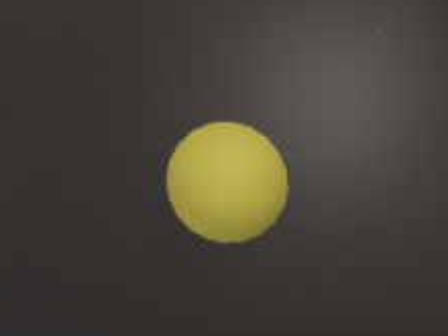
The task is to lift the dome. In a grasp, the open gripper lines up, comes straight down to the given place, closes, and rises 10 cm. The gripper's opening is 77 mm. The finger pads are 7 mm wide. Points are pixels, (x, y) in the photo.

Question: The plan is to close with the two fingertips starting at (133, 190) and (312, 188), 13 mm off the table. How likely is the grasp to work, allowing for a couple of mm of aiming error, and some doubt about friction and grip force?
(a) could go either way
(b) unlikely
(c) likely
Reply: a
